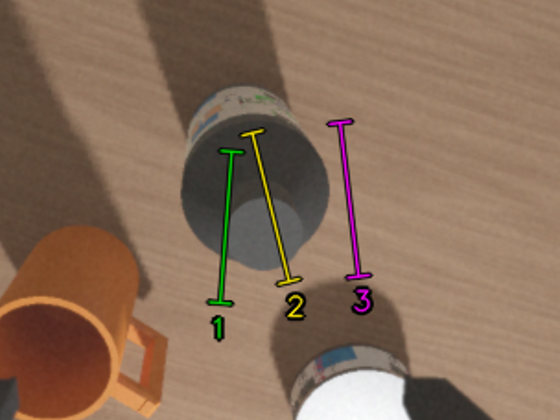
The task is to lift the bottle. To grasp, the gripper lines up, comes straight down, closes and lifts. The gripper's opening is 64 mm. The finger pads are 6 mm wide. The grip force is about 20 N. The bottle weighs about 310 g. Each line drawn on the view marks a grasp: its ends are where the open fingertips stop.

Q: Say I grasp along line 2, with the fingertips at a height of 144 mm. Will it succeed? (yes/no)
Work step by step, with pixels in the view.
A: Open fingertips: [252, 133] and [289, 281]
Way in: clear.
The fingers overlap it by 26 mm from their tips.
Width at the pads: 27 mm
Once gripped, the pads press on it about 10° from head-on.
Weight: about 310 g
Center of mass: [248, 165], 5 mm horizontally from the middle of where it's gripped
The pads can hold that.
Answer: yes
